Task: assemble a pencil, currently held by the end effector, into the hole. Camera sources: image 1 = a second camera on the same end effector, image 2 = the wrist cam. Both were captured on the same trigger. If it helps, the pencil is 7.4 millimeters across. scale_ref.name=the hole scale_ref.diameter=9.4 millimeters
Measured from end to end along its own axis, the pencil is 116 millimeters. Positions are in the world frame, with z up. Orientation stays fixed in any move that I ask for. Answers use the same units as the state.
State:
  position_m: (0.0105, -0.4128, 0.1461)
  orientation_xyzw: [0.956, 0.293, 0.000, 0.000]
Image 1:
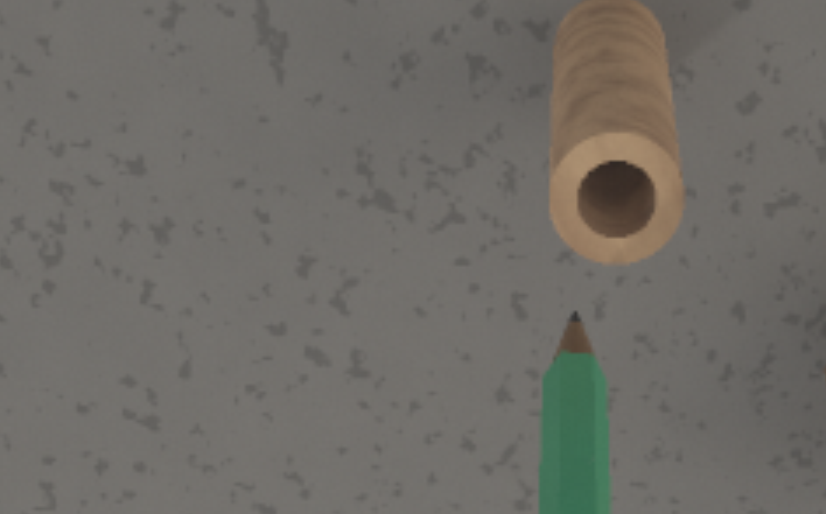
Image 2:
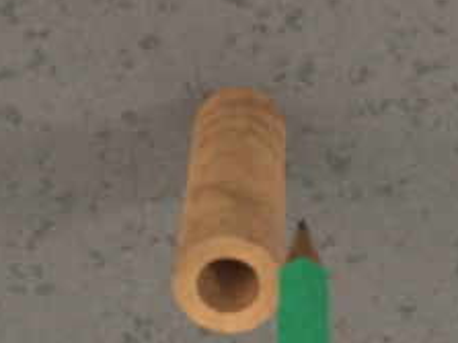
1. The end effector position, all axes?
(0.0105, -0.4128, 0.1461)
